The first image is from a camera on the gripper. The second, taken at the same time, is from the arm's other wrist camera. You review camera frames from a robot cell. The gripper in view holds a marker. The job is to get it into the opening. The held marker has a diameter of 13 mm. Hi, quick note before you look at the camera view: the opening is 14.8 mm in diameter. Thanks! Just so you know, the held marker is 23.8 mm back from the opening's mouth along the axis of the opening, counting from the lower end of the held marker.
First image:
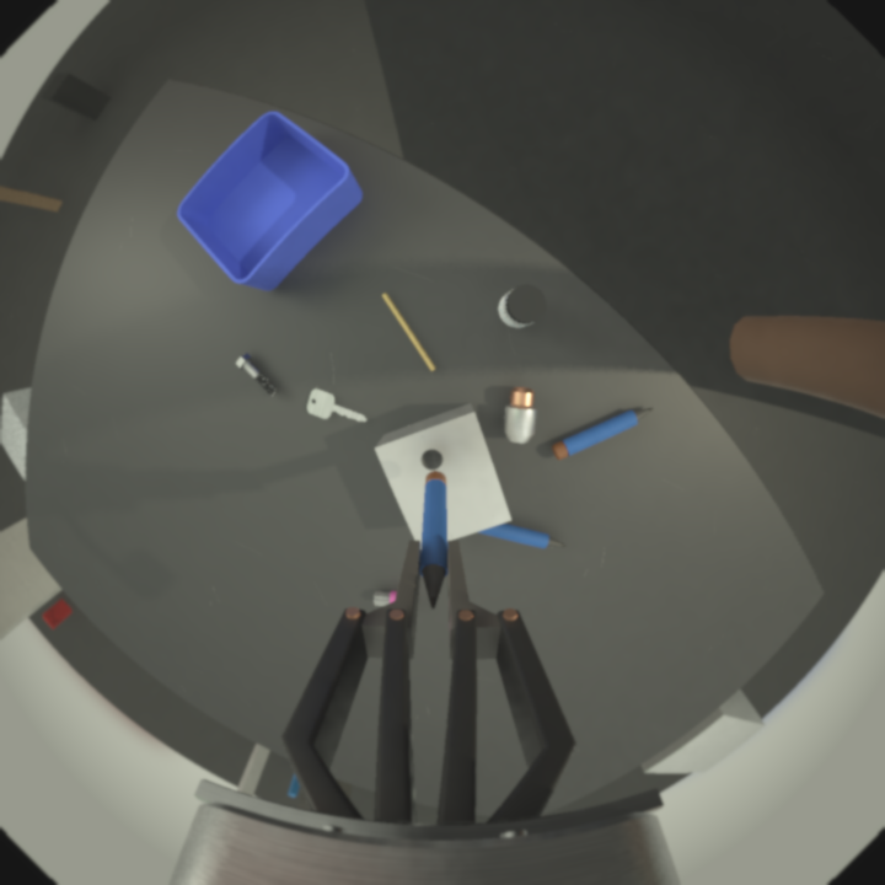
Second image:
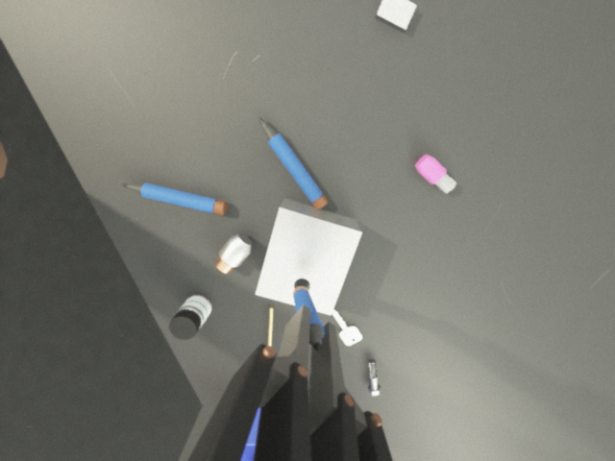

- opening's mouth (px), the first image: (432, 459)
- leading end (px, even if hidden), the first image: (435, 478)
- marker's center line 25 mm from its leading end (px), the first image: (435, 505)
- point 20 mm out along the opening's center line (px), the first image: (430, 469)
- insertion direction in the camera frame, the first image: [0.01, -0.25, 0.97]
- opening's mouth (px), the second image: (302, 285)
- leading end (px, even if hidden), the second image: (300, 293)
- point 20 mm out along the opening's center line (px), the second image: (300, 297)
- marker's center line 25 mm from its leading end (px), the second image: (304, 303)
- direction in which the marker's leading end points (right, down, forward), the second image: [-0.15, -0.09, 0.99]
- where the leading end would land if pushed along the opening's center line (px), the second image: (302, 279)
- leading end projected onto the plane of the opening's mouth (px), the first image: (436, 466)

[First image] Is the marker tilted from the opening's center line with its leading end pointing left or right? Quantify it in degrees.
2.3° left

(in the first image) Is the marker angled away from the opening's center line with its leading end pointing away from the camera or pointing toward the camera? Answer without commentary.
toward

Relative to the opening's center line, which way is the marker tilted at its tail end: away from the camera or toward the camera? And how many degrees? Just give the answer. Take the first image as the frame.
15.4° away

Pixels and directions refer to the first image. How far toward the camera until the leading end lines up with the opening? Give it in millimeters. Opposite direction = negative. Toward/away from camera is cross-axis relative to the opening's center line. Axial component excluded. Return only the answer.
4.4

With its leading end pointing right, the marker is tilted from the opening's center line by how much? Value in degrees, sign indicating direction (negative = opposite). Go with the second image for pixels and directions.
-7.3

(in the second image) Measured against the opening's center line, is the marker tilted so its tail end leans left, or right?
right
